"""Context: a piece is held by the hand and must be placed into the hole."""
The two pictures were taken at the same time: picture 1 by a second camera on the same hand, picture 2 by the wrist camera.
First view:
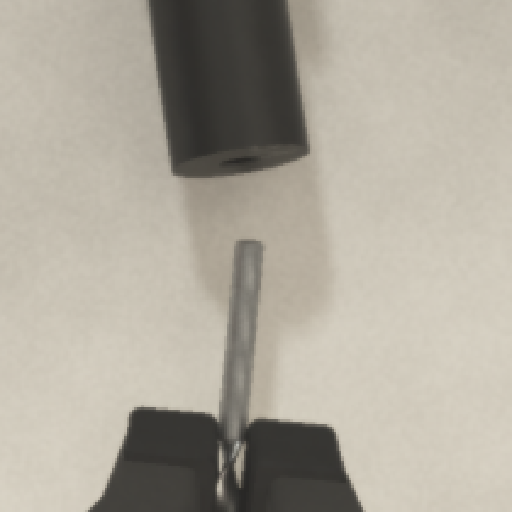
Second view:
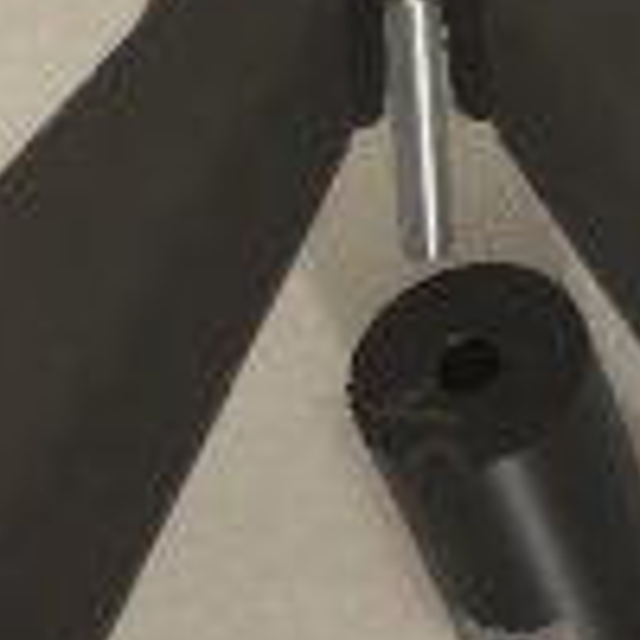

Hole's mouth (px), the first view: (240, 162)
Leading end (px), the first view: (249, 241)
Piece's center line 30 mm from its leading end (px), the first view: (226, 497)
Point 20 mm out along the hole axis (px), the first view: (265, 331)
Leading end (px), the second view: (426, 245)
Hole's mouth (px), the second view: (466, 363)
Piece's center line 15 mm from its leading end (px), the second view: (416, 81)
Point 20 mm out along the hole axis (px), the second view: (379, 162)
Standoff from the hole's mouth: 9.1 mm
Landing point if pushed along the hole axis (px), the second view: (464, 333)
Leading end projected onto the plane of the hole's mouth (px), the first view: (238, 165)
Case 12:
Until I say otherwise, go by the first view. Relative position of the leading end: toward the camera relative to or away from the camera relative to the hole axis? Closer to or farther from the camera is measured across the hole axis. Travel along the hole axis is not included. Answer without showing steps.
Away
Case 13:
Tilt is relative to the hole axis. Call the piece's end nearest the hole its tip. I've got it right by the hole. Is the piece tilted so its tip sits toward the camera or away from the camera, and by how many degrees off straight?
Tip away from the camera, 2.1°
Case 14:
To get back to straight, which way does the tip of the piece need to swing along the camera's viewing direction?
Toward the camera
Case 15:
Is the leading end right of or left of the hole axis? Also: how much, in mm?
Left, 0.2 mm
